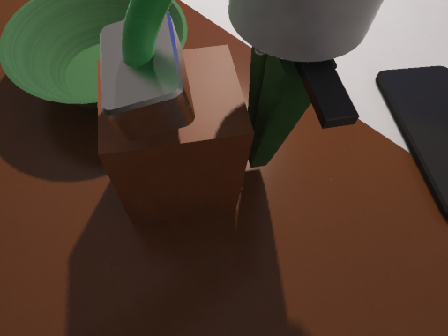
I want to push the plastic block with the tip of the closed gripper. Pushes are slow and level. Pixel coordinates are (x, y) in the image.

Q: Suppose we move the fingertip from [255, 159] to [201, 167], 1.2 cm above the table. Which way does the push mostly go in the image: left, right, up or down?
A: left

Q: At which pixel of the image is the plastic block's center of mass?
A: [175, 143]

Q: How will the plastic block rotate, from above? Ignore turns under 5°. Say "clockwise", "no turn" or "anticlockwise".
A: no turn
